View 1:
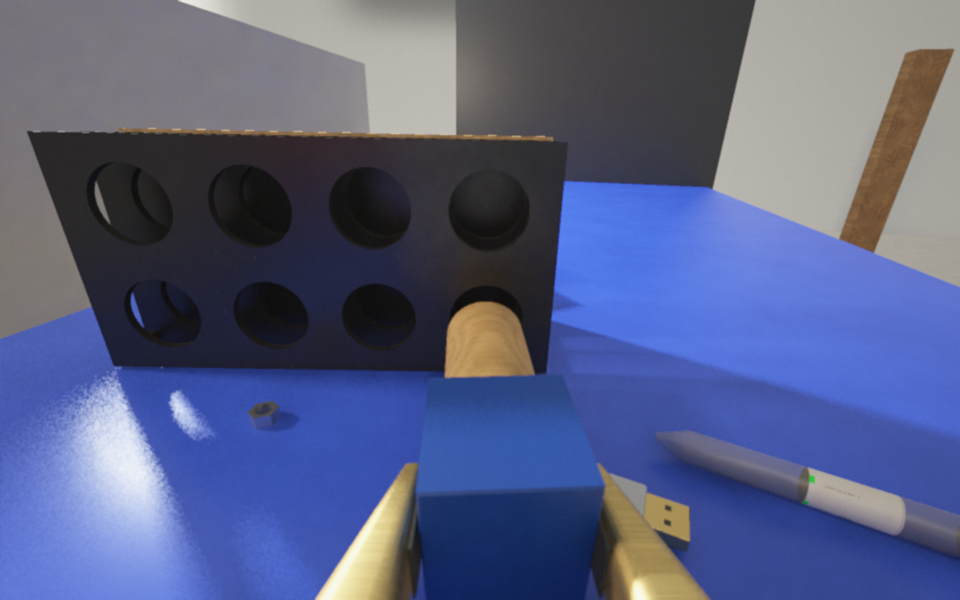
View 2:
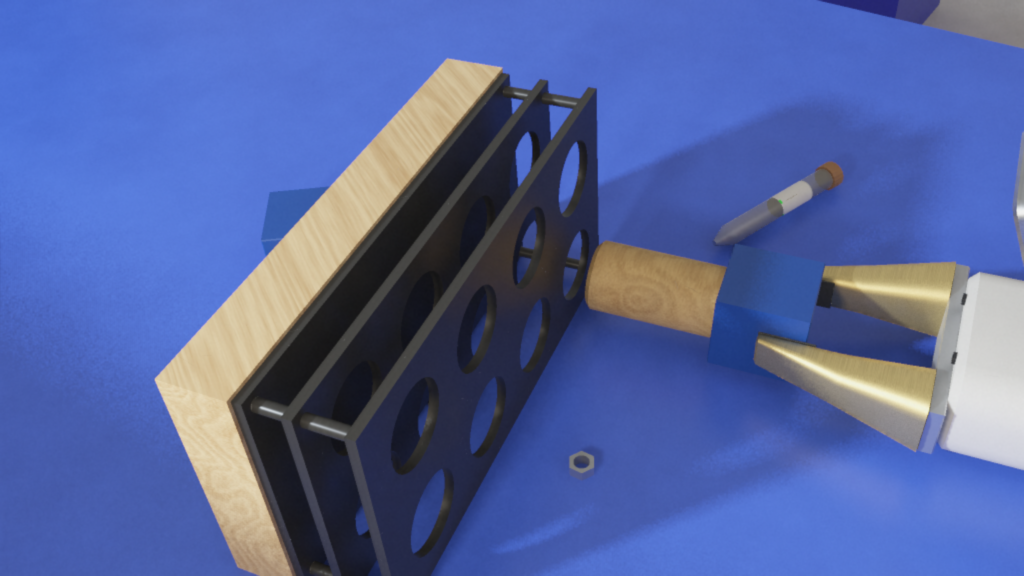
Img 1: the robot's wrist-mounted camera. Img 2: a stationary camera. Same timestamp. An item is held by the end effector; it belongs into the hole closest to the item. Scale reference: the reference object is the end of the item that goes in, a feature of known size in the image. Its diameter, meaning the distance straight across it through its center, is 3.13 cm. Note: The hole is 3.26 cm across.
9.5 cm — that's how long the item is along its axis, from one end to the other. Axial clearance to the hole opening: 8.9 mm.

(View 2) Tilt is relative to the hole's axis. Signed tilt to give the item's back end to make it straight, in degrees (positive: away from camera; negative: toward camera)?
-3.6°
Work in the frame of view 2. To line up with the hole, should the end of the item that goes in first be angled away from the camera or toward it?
away
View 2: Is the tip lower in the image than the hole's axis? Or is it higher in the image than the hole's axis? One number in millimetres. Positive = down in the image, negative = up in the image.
2.1
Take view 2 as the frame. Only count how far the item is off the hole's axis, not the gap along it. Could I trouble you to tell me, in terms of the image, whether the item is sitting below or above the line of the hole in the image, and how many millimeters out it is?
Below, 2.1 mm
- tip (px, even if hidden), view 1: (484, 333)
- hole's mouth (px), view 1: (486, 320)
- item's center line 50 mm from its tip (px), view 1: (493, 412)
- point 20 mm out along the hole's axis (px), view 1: (487, 341)
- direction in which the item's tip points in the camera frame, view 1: [-0.04, -0.42, 0.91]
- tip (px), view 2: (594, 273)
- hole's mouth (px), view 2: (576, 264)
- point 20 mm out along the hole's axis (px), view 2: (619, 274)
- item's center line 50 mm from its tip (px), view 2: (705, 299)
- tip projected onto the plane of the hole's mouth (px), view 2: (575, 269)
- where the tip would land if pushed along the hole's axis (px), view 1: (484, 324)
